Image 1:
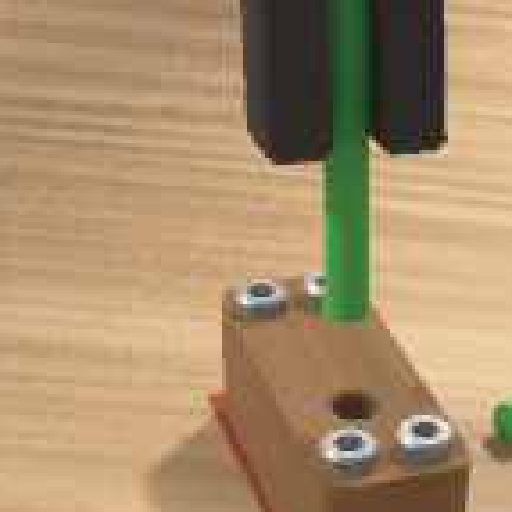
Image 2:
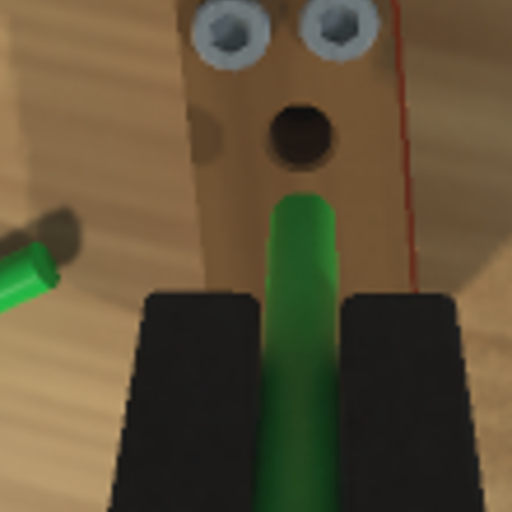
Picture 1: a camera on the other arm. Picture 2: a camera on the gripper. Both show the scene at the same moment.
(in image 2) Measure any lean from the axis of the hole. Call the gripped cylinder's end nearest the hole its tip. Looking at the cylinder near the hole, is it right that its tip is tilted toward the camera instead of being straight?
Yes
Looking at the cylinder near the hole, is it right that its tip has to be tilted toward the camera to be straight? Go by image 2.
No
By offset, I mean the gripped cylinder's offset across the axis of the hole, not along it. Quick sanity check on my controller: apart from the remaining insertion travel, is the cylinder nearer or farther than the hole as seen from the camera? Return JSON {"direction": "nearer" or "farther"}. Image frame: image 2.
{"direction": "farther"}
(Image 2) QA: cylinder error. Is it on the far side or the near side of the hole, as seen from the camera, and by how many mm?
Far side, 3.9 mm
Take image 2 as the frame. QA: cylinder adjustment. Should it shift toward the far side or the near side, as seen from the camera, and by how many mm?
Near side, 3.9 mm
